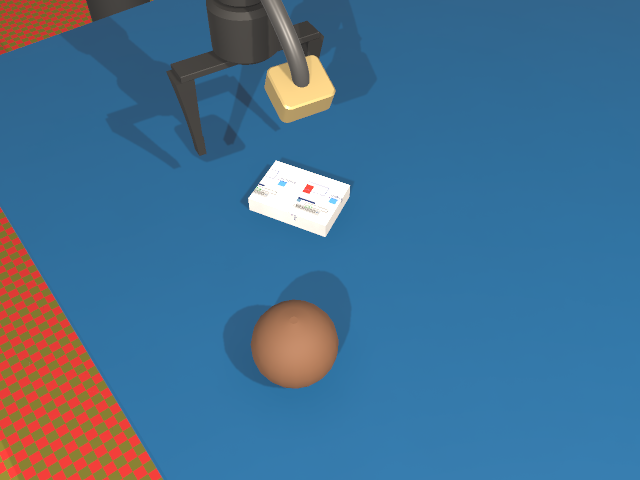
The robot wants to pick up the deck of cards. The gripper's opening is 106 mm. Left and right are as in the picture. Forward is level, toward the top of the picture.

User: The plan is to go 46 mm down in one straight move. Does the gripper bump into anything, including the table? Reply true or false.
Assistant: false
